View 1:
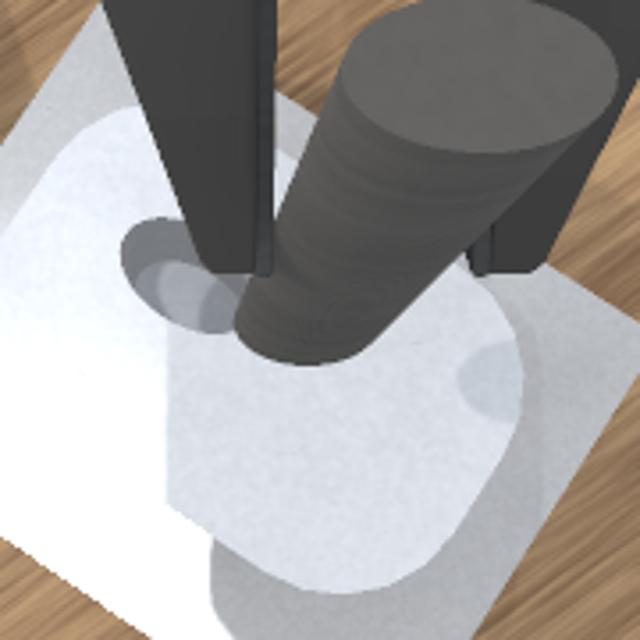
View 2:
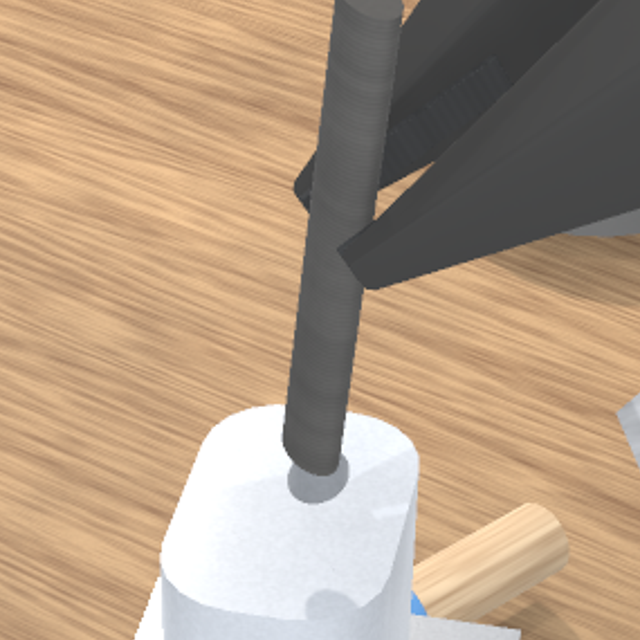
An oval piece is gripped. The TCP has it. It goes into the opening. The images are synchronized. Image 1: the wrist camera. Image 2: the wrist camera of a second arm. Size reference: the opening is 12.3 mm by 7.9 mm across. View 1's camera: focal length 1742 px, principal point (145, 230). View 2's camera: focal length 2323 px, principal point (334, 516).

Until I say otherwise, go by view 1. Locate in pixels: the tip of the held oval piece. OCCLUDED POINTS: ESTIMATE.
(306, 323)
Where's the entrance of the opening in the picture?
(188, 275)
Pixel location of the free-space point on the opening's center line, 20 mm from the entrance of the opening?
(186, 243)
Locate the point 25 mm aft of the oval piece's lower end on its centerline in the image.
(351, 257)
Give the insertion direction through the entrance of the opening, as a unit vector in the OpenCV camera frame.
[0.03, 0.14, 0.99]
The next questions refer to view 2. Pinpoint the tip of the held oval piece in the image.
(310, 449)
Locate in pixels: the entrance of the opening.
(318, 475)
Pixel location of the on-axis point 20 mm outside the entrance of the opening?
(321, 348)
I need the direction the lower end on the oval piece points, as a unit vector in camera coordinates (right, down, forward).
[-0.11, 0.76, 0.64]
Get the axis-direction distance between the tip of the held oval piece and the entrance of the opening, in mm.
11.7
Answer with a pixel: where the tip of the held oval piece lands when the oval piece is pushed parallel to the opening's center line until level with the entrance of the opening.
(309, 522)
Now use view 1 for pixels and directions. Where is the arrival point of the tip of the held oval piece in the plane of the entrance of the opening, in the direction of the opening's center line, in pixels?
(297, 335)
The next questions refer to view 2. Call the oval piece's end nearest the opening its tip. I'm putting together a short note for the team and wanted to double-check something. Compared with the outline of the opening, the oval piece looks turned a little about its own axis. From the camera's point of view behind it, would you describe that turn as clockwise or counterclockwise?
Counterclockwise
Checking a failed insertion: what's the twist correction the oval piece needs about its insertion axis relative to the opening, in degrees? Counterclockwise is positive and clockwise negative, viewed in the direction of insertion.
-33.4°
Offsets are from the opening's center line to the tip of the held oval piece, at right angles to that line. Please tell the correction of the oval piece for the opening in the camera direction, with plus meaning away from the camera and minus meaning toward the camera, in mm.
+9.9 mm
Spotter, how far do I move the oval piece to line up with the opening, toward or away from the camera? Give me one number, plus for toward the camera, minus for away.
-9.9 mm
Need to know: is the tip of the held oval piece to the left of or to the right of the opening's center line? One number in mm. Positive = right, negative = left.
-1.1
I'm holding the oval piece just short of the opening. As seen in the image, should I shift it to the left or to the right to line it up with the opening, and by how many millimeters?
To the right, 1.1 mm
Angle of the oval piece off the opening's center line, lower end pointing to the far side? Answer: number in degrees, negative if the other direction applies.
1.1
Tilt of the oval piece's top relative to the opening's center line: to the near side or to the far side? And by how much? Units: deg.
1.1 degrees to the near side
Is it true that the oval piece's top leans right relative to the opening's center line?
yes
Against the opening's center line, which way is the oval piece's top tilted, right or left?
right
